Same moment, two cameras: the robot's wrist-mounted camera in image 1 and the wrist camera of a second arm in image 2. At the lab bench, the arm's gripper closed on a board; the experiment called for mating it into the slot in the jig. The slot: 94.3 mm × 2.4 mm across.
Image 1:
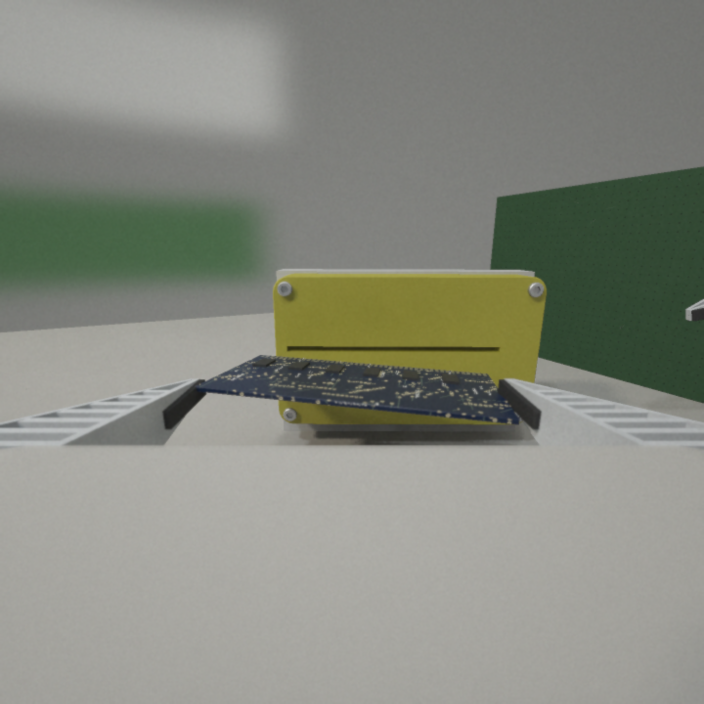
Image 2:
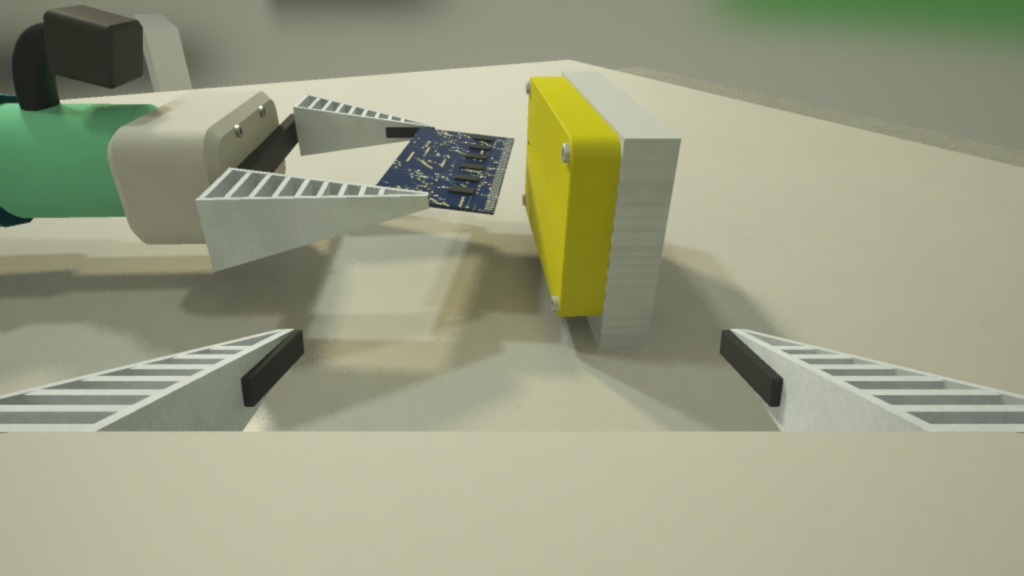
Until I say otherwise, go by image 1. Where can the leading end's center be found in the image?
(368, 365)

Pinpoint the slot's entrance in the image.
(393, 349)

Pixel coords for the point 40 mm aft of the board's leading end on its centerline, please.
(351, 394)

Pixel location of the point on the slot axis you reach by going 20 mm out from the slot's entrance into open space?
(398, 362)

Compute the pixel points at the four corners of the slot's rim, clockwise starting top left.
(290, 346), (496, 346), (495, 352), (290, 351)

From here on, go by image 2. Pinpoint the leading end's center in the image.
(505, 171)

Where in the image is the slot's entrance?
(540, 172)

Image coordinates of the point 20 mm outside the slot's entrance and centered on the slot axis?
(494, 172)

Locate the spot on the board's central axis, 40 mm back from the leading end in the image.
(418, 160)

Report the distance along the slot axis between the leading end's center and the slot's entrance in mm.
14.1 mm

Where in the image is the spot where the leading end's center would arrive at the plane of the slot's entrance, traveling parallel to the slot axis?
(536, 170)

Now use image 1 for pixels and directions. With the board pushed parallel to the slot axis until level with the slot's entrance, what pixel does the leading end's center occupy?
(367, 356)

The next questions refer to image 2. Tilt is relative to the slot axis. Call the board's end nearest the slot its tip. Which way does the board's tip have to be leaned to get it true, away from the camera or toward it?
Away

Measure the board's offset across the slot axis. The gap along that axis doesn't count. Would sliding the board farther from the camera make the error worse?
Yes

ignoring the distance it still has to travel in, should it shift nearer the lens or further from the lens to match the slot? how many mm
nearer the lens, 12.0 mm

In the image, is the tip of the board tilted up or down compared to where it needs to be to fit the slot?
down

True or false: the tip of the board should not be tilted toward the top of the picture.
False

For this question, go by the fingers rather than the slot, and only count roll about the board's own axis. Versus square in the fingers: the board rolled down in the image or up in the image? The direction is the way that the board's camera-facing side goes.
Down

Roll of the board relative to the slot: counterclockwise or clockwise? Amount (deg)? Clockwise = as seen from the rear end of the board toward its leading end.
Clockwise, 2 degrees
